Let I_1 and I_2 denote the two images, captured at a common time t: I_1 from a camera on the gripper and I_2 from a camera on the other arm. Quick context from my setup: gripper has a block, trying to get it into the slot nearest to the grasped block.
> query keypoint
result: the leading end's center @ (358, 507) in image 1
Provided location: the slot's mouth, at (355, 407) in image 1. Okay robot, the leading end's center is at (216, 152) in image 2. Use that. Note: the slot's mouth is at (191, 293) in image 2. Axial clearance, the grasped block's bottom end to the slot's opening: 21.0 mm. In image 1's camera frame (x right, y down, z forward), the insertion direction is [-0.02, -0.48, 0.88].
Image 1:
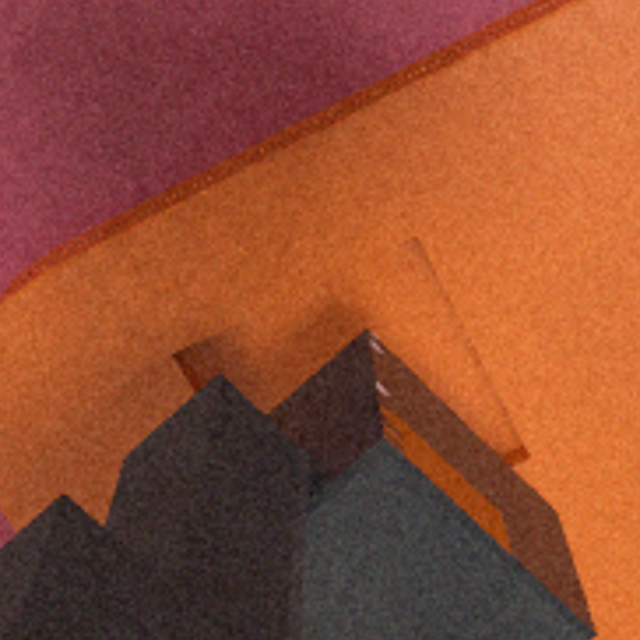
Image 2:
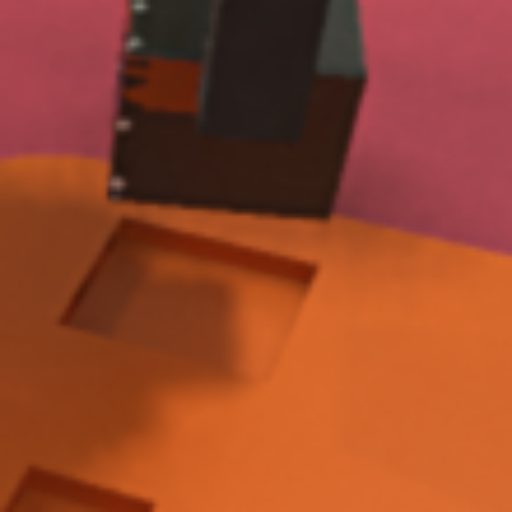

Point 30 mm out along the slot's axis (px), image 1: (360, 560)
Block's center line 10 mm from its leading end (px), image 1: (365, 569)
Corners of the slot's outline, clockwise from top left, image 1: (171, 354), (416, 234), (531, 458), (300, 562)
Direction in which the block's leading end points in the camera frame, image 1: [-0.06, -0.50, 0.86]
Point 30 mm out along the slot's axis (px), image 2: (228, 86)
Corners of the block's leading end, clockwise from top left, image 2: (119, 89), (314, 107), (322, 221), (111, 201)
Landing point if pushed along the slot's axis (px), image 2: (191, 293)
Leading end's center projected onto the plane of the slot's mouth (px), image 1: (354, 406)
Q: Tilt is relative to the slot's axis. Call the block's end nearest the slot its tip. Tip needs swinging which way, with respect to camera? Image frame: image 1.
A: Away from the camera.
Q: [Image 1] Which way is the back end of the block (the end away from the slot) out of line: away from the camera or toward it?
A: Away from the camera
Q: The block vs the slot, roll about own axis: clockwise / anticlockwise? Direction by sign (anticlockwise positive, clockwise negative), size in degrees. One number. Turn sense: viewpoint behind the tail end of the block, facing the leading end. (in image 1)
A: 16
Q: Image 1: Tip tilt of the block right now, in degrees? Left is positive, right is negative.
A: +3°
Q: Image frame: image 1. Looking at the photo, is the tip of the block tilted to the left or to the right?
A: To the left.
